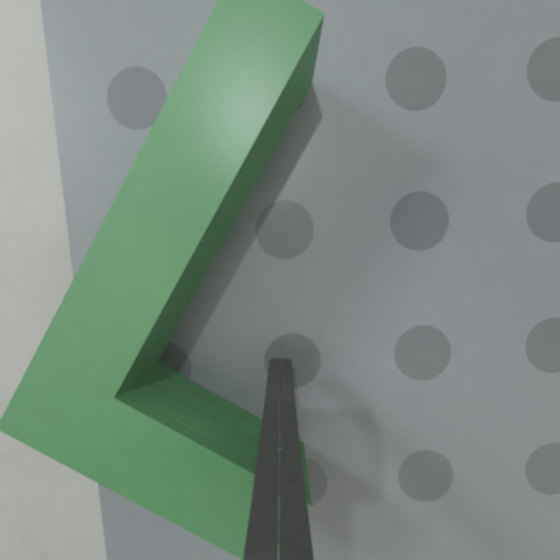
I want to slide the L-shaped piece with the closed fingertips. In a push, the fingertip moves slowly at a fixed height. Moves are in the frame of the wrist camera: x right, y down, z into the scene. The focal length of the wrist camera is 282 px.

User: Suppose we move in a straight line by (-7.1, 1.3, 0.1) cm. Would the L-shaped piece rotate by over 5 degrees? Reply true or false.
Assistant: true

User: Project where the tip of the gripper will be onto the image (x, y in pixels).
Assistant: (102, 394)

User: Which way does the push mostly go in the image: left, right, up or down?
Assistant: left
